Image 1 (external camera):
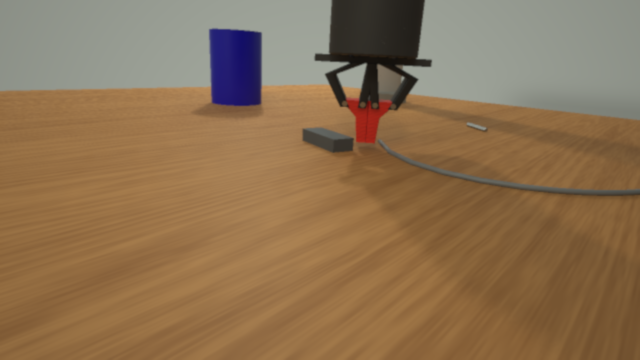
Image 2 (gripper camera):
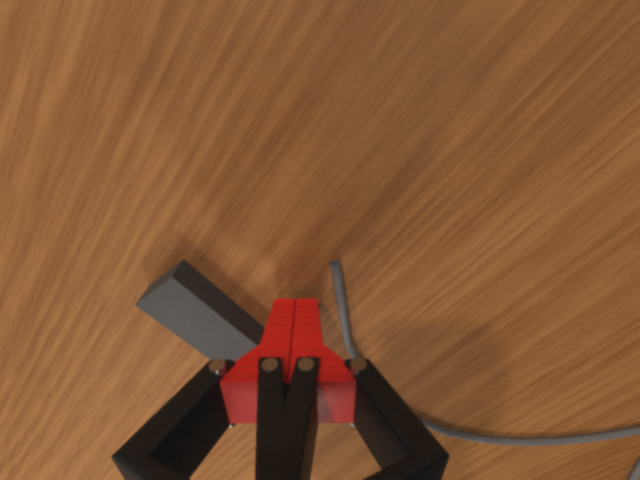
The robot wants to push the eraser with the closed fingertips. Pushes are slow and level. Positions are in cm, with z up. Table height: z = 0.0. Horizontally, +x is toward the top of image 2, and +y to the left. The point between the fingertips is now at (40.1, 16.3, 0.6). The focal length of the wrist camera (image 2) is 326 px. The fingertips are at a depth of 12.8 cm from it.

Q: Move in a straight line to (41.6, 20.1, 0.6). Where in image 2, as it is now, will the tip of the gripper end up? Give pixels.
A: (192, 289)

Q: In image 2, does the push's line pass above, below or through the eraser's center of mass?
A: Above it

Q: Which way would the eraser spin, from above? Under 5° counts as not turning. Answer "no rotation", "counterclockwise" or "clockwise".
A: counterclockwise

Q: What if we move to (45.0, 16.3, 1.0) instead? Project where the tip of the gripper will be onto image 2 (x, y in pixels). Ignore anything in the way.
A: (290, 208)
